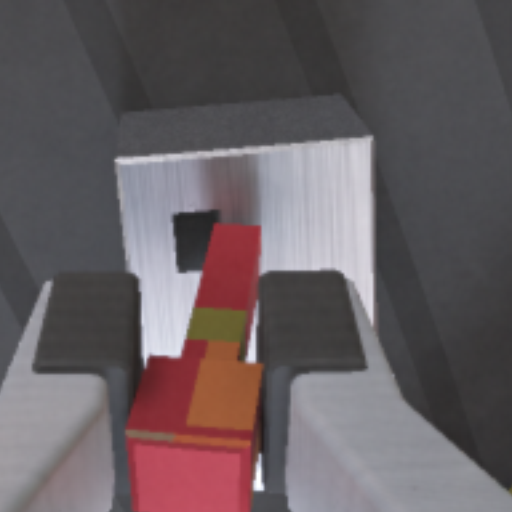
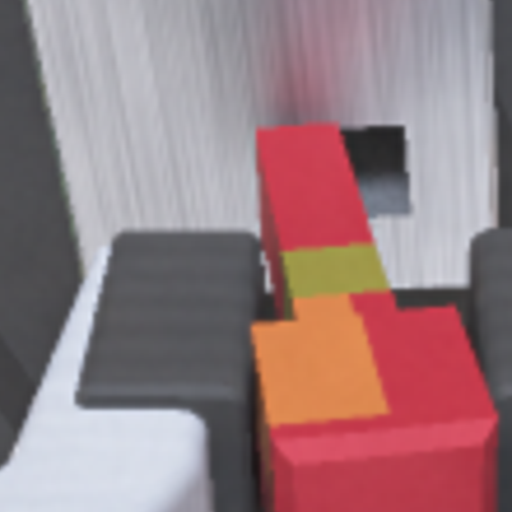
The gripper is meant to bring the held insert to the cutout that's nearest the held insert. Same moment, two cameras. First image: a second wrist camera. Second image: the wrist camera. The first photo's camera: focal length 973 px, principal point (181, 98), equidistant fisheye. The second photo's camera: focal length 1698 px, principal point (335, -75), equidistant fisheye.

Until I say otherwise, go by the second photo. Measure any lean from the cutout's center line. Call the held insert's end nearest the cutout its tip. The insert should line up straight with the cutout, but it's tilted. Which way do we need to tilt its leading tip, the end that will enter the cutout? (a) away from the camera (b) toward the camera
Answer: b
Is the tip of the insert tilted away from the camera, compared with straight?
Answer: Yes
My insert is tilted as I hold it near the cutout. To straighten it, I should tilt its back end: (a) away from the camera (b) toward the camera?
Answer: a
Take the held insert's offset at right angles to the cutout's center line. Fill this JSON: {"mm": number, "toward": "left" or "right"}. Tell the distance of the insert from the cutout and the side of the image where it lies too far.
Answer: {"mm": 5.5, "toward": "left"}
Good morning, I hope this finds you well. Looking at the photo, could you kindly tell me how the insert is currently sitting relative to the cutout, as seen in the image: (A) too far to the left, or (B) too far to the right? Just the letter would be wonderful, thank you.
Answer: A
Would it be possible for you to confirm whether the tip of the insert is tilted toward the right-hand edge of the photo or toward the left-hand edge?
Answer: It is tilted toward the left-hand edge.
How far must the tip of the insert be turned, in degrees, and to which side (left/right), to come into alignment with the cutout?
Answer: 10 degrees, right
